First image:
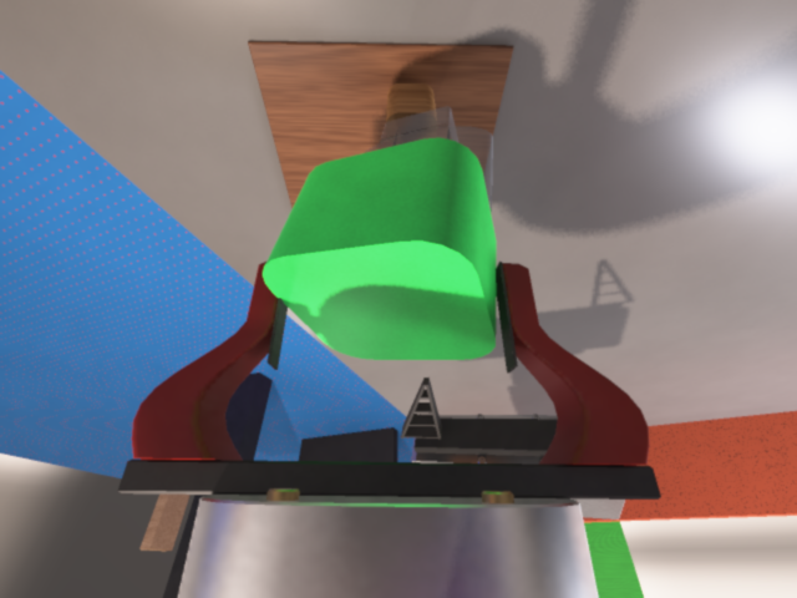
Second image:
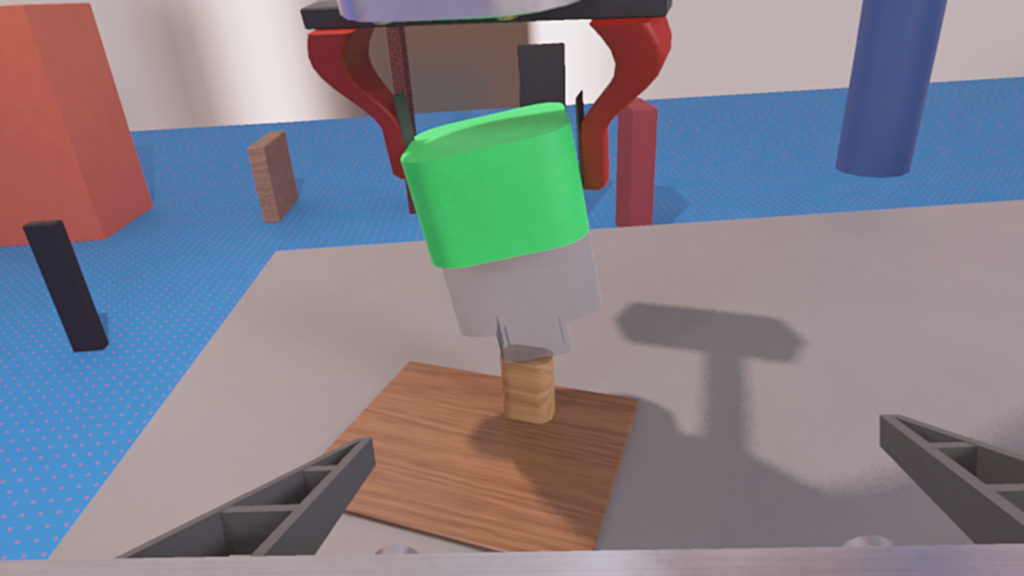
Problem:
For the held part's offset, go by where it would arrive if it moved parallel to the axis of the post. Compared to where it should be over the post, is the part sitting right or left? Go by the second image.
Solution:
right
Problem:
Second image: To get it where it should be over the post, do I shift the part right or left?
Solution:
left
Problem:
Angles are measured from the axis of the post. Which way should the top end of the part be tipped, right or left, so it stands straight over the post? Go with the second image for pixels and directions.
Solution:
It should be tipped right.
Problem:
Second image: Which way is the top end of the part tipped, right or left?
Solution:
It's tipped left.
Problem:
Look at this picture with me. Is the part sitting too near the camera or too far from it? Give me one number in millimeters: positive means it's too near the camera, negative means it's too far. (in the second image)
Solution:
+1.5 mm
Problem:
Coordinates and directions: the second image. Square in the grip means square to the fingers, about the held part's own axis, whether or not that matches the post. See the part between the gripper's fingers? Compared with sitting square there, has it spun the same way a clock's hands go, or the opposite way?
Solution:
It has spun the opposite way to a clock's hands, by 21°.
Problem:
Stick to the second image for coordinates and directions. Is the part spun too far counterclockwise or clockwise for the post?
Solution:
Counterclockwise
